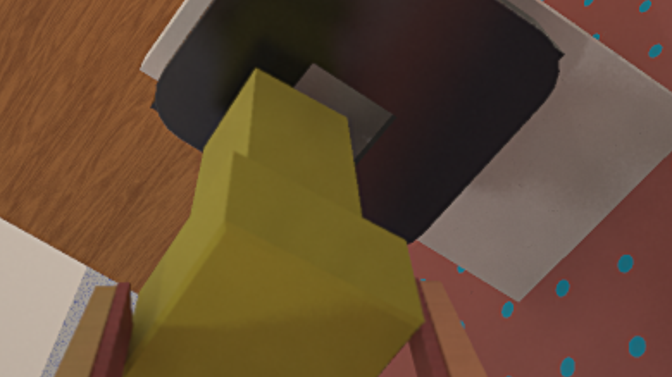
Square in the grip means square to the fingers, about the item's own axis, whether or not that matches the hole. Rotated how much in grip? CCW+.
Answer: -31°
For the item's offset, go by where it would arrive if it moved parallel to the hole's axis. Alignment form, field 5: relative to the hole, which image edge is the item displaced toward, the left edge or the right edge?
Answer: Left edge
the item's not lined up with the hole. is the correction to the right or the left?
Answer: to the right
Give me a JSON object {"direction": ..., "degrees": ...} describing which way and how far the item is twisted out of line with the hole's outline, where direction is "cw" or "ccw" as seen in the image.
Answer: {"direction": "ccw", "degrees": 4}
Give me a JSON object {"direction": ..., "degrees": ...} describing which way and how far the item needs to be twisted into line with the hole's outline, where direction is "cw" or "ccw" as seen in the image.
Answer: {"direction": "cw", "degrees": 4}
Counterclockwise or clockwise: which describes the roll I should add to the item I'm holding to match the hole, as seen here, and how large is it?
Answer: Clockwise, 4°.
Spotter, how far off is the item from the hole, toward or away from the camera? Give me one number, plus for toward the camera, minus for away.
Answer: +5.3 mm
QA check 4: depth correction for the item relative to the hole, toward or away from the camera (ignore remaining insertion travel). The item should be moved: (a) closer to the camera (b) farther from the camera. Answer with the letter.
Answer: b
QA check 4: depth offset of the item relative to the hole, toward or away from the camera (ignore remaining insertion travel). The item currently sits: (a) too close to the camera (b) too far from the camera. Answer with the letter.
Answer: a
